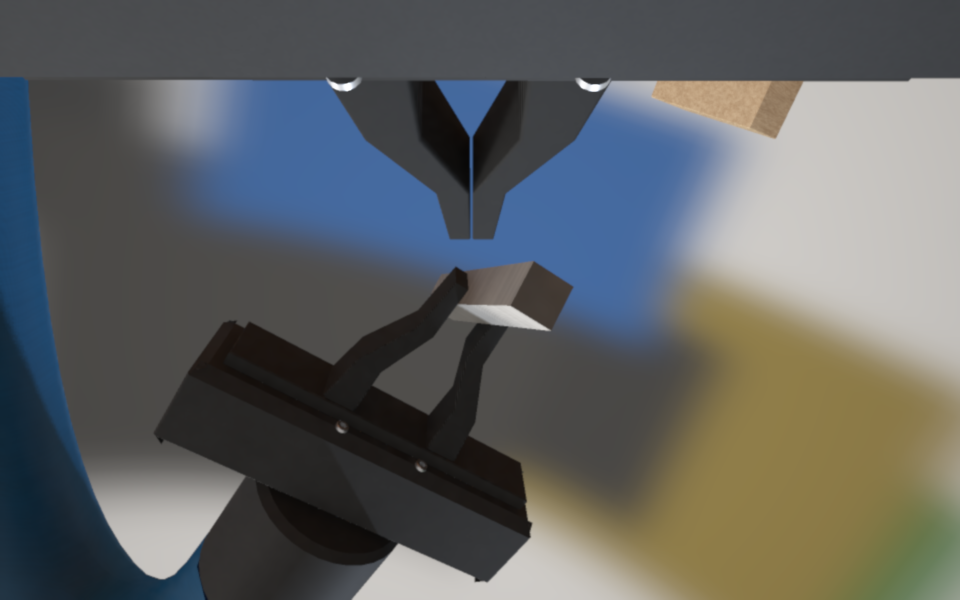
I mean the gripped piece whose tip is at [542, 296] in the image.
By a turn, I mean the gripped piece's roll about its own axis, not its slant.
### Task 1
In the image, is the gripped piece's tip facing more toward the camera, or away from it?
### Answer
Toward
